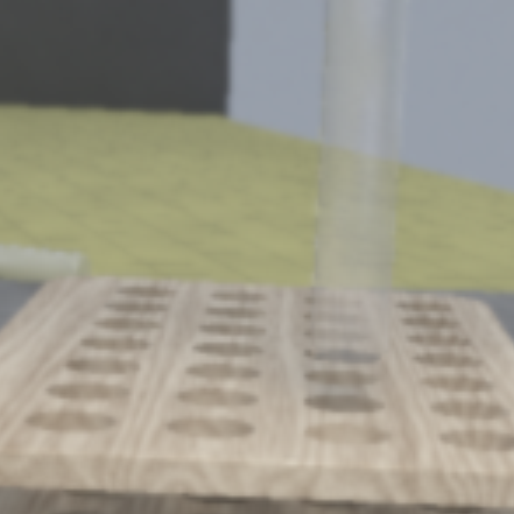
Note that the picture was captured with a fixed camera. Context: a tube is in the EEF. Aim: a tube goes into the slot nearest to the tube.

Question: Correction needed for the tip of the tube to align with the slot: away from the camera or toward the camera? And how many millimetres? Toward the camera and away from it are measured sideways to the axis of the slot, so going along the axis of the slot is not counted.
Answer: Can't tell exactly from this view: somewhere between 7 mm toward and 3 mm away. I'd look again from closer, or from another side.
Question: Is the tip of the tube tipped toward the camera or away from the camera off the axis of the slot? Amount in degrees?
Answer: 0 degrees
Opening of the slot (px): [344, 403]
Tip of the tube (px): [348, 356]
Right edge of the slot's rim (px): [385, 406]
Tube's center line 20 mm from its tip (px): [355, 219]
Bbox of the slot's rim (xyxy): [303, 394, 385, 413]
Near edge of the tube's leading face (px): [347, 363]
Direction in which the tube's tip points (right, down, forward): [-0.07, 0.97, 0.25]
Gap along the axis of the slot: 7 mm
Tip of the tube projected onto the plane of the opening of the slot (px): [345, 403]
